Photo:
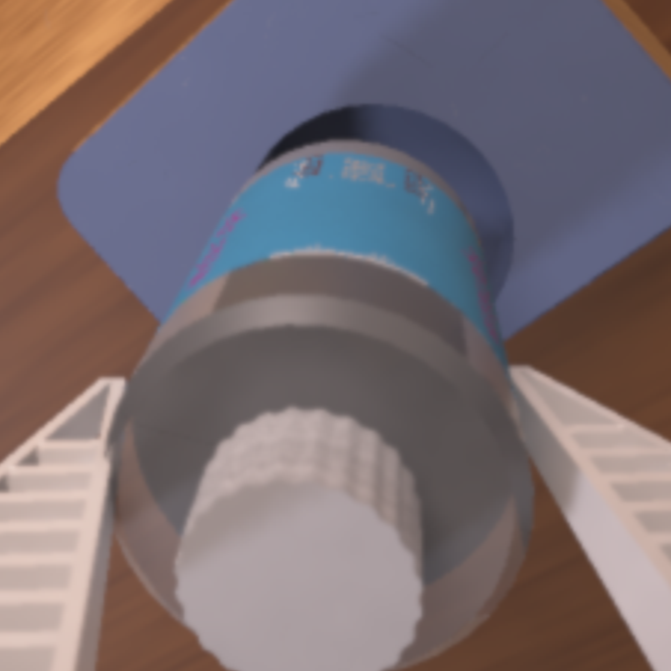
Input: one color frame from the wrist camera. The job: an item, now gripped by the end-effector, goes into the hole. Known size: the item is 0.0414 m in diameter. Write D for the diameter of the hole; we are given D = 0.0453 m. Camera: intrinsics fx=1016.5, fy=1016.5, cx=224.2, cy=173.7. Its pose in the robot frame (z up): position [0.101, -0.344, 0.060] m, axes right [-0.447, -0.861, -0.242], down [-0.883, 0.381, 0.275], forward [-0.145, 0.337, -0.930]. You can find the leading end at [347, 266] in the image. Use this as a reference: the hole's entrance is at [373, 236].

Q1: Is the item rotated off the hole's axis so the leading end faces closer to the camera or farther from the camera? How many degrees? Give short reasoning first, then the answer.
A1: If it were straight, the item would be seen about 22° from end-on
It's seen about 20° from end-on
Its rear end leans 22 - 20 = 2° closer to the camera, so its leading end points farther from the camera
=> farther, 2 deg
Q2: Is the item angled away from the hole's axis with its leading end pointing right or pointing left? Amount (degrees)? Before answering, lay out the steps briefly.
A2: Leading end at [347, 266]
50 mm back along its center line: [322, 422]
If it were straight, that would be at [288, 429]
The difference has a component of 30.1 px right
At about 9.19 px/mm, that's 30.1 / 9.19 = 3.3 mm
Its rear end leans asin(3.3 / 50) = 4° that way, so its leading end points left
=> left, 4 deg
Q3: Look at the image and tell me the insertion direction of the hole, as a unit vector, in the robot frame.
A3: [0.00, 0.00, -1.00]
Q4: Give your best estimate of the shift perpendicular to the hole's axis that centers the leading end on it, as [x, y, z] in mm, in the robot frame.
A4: [-0.7, -2.8, 0.0]
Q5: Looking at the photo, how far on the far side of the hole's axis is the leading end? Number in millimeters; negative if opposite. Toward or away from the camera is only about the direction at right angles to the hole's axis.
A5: 1.4
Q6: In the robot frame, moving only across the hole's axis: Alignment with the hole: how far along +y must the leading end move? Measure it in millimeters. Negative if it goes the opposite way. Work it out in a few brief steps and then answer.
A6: Move right ≈ 2.5 mm, along [-0.68, -0.74, 0.00]
Move farther from the camera ≈ -1.4 mm, along [-0.74, 0.68, 0.00]
y: 2.5 × -0.74 + -1.4 × 0.68 = -2.8 mm
=> -2.8
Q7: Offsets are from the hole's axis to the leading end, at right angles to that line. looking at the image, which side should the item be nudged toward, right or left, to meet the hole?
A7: right
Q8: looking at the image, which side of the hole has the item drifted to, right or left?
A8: left
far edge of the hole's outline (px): [334, 350]
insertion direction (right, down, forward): [0.24, -0.28, 0.93]
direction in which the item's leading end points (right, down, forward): [0.17, -0.26, 0.95]
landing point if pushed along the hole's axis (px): [357, 238]
